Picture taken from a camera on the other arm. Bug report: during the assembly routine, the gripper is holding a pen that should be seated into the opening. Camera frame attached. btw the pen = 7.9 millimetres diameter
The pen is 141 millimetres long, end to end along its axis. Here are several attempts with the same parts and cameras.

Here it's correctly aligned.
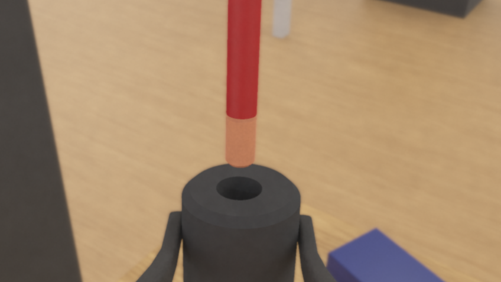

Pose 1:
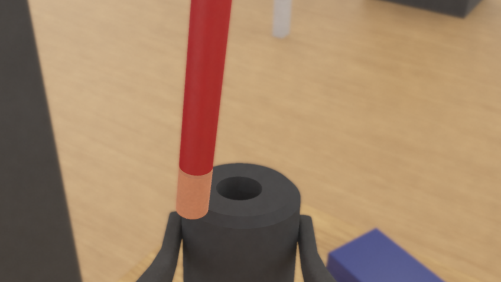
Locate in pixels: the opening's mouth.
(239, 187)
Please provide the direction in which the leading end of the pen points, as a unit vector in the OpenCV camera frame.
[-0.13, 0.83, 0.55]
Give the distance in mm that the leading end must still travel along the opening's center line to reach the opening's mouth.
1.8 mm

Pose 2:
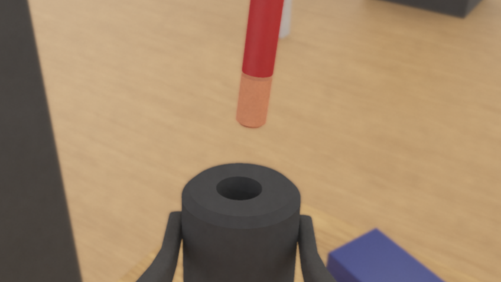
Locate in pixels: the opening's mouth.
(239, 187)
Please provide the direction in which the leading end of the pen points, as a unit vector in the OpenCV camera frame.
[-0.12, 0.90, 0.42]
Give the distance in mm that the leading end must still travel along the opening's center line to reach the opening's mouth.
18.6 mm

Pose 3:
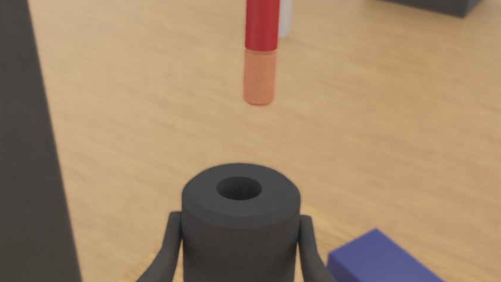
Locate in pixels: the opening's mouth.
(239, 187)
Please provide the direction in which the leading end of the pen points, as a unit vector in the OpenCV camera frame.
[-0.04, 0.92, 0.40]
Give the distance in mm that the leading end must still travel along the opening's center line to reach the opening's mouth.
25.2 mm

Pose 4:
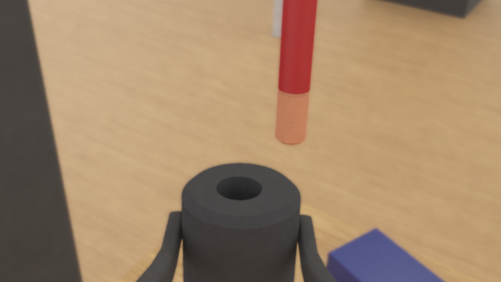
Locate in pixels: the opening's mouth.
(239, 187)
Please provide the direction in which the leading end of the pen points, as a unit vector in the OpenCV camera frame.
[-0.04, 0.91, 0.42]
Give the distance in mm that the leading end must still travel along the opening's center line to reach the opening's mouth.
15.4 mm

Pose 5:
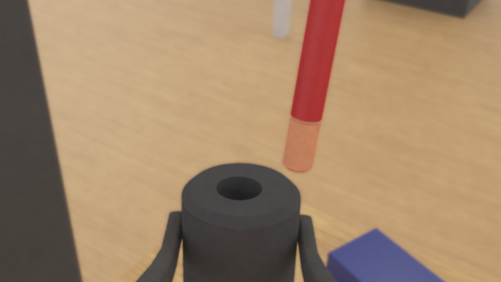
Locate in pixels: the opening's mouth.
(239, 187)
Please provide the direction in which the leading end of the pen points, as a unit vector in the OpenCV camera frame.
[-0.14, 0.92, 0.35]
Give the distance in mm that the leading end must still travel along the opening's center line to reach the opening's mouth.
9.0 mm

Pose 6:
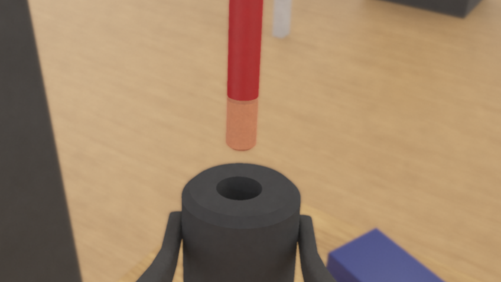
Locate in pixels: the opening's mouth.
(239, 187)
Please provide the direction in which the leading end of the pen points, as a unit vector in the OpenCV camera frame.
[-0.04, 0.90, 0.43]
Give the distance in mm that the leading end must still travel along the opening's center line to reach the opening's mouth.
13.3 mm
